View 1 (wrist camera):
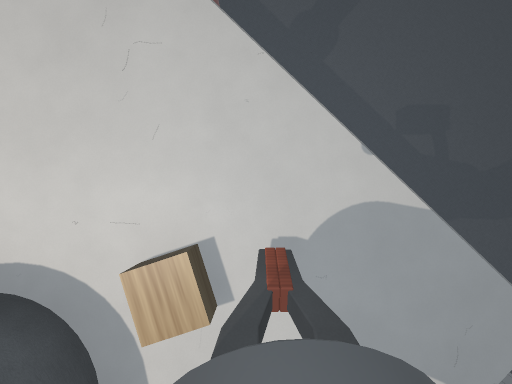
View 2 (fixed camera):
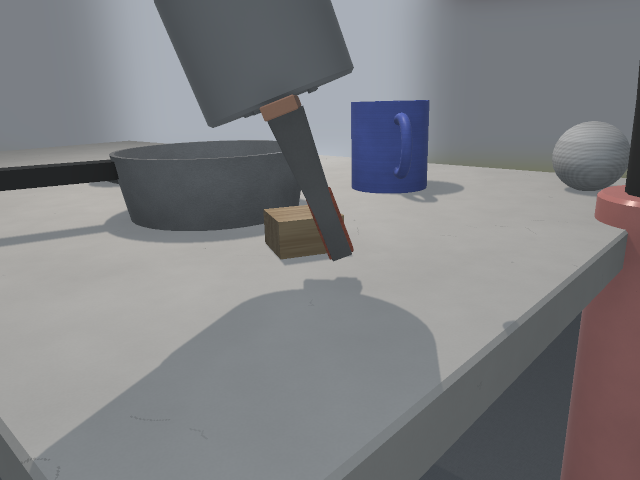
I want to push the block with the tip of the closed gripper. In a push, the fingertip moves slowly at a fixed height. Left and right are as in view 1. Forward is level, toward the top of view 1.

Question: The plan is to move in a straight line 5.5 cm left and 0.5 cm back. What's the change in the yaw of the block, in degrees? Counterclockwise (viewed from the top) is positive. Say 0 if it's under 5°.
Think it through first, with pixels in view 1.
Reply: The push goes from (274, 257) to (180, 265).
In view 1, it goes mostly left.
The center of mass is at (172, 291).
The push's line passes above the center of mass.
Pushing left, above the center of mass, turns it counterclockwise.
Answer: 28
